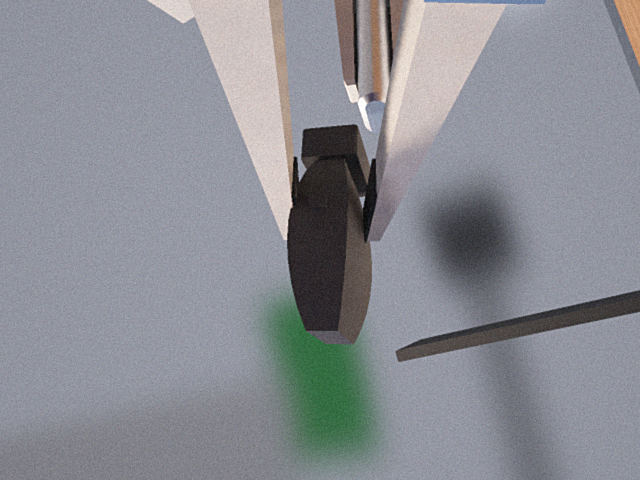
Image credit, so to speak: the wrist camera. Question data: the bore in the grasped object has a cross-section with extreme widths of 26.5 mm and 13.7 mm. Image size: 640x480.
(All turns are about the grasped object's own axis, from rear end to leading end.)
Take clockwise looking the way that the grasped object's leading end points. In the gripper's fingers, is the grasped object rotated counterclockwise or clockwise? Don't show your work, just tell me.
counterclockwise
